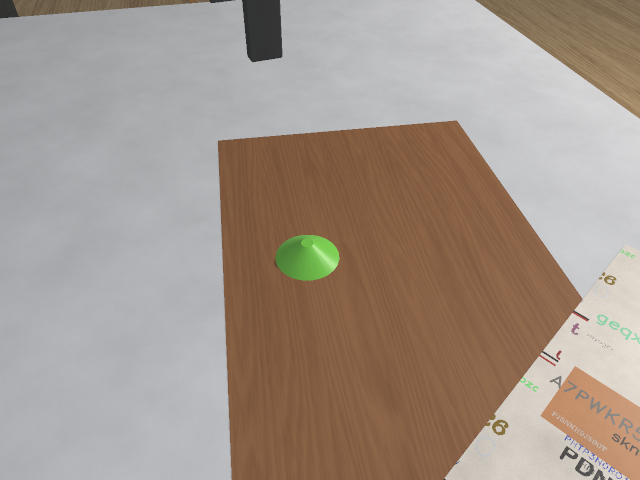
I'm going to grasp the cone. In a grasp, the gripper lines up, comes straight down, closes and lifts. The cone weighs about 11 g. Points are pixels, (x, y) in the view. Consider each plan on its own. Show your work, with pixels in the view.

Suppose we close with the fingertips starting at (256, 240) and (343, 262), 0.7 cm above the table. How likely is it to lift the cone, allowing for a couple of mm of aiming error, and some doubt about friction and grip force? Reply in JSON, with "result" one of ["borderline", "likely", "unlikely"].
Way in: clear.
The fingers overlap it by 0.8 cm from their tips.
They meet a corner or a slope.
That's too steep for friction to hold.
Answer: {"result": "unlikely"}

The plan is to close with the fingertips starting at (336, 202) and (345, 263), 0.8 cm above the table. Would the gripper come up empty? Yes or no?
Way in: clear.
Between the pads: nothing. They close 0.5 cm short of it.
Answer: Yes
